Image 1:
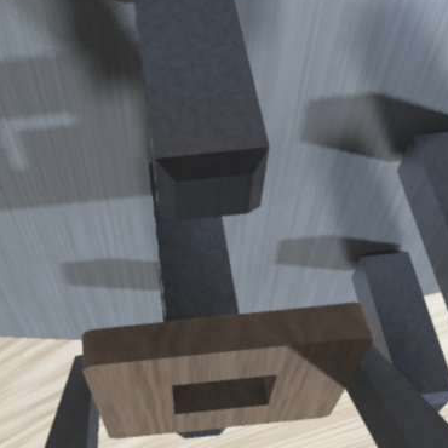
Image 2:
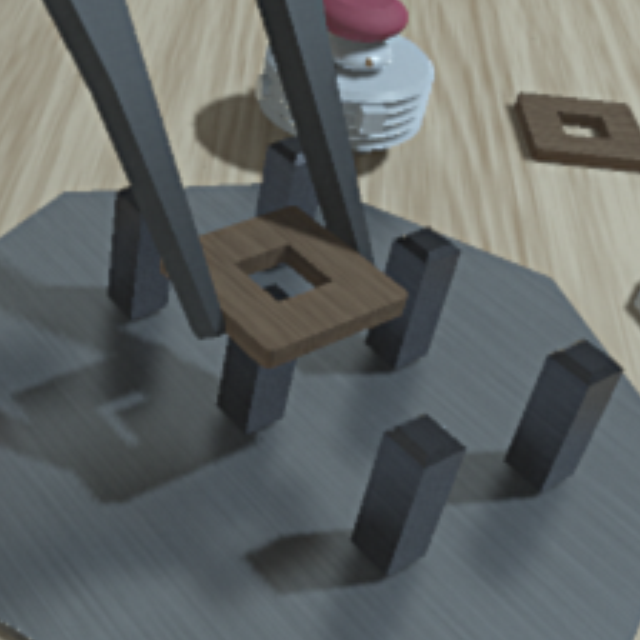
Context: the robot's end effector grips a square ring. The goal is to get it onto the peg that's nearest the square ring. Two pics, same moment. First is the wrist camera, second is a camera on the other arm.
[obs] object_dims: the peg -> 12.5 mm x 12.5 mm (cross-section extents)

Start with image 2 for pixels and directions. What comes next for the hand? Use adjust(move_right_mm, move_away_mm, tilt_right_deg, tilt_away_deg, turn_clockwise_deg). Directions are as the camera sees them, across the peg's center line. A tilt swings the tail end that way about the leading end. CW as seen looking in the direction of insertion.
adjust(-1.3, -1.4, 0, 0, 0)
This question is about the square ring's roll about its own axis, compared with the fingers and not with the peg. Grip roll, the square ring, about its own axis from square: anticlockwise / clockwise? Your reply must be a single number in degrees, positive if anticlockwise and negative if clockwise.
0
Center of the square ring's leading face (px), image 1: [218, 363]
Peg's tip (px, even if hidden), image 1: [206, 356]
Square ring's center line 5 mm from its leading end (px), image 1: [222, 392]
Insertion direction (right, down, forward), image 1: [-0.08, -0.81, 0.58]
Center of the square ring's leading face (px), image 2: [279, 291]
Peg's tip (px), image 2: [272, 298]
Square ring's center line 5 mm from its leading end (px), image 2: [282, 274]
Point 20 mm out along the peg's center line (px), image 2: [286, 229]
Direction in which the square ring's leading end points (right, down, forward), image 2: [-0.07, 0.74, 0.66]
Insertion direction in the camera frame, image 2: [-0.07, 0.74, 0.66]
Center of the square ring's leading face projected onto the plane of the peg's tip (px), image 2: [278, 295]
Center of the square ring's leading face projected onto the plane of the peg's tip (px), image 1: [216, 355]
